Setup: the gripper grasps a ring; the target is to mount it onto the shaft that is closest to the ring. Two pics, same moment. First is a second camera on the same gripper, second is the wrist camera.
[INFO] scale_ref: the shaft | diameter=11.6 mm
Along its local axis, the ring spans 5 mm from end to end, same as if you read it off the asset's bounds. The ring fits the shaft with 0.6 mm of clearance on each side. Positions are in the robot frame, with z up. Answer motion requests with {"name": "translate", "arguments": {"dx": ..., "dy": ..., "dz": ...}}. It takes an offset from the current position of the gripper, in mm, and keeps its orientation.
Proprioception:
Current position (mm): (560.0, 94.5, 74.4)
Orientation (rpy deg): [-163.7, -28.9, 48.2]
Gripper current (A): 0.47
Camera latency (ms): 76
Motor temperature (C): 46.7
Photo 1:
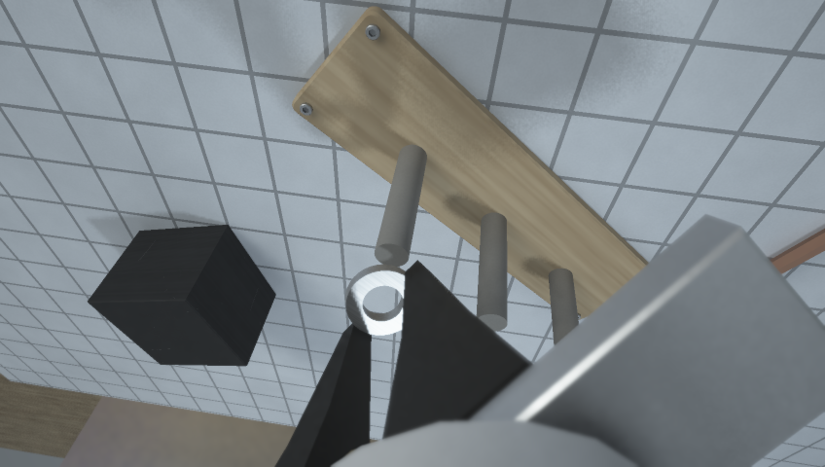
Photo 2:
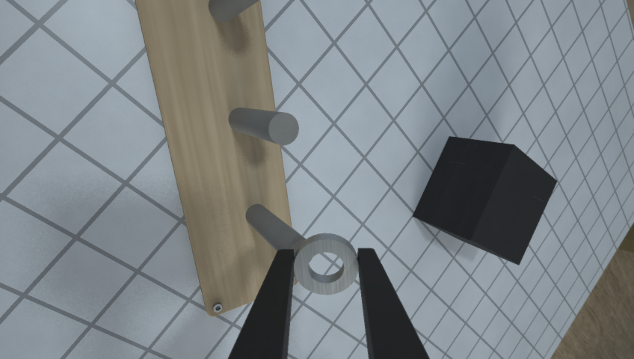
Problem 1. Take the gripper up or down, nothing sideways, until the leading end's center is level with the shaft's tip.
{"name": "translate", "arguments": {"dx": 0.0, "dy": 0.0, "dz": -13.7}}
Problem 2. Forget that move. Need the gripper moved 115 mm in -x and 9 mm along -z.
{"name": "translate", "arguments": {"dx": -115.0, "dy": 0.0, "dz": -9.0}}
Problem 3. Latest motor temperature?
46.7 C
